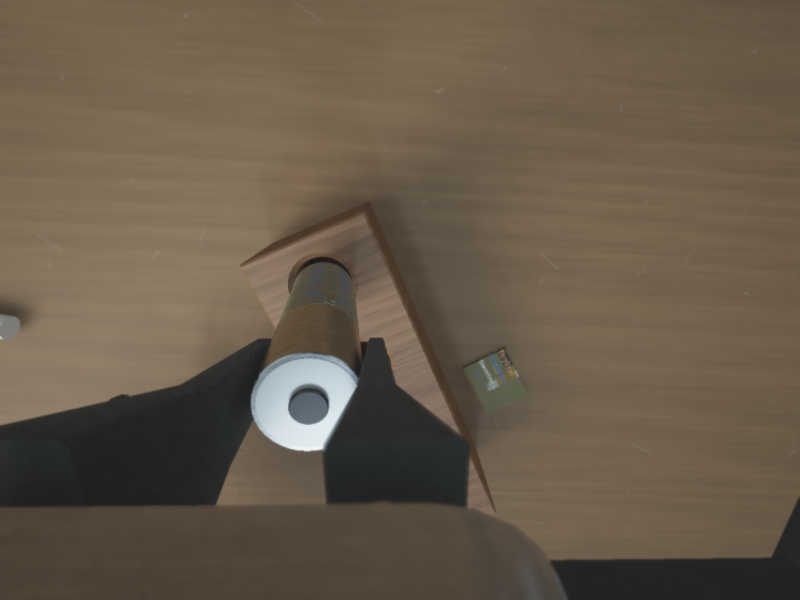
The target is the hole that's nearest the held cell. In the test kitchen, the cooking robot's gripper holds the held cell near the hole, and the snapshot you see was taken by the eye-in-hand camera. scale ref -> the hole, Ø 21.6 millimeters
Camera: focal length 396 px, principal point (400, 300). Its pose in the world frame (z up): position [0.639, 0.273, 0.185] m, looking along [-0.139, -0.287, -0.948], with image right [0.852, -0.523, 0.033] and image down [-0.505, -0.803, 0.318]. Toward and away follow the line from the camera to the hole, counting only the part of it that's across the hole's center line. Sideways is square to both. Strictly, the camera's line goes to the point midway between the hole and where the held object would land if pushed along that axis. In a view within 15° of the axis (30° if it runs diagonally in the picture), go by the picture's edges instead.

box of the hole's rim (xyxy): [293, 257, 352, 314]
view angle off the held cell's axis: 17°
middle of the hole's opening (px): (323, 286)
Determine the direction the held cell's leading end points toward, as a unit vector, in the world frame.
[-0.09, 0.06, -0.99]
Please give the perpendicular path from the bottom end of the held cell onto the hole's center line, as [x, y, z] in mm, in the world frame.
[-1.6, 0.4, 0.0]
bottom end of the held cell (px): (324, 291)
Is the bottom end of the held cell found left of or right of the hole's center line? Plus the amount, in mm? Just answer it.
right, 1.2 mm
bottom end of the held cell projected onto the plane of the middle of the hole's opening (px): (327, 285)
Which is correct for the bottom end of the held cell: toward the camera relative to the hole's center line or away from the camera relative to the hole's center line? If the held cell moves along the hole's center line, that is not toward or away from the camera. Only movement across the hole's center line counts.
toward
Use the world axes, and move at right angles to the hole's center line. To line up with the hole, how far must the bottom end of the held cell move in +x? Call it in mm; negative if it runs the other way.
-1.6
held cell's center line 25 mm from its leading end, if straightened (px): (311, 317)
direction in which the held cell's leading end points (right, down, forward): [-0.14, -0.32, 0.94]
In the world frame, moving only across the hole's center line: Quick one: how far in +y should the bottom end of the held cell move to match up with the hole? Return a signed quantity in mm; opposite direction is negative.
0.4
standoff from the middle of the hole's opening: 7.5 mm
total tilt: 6°
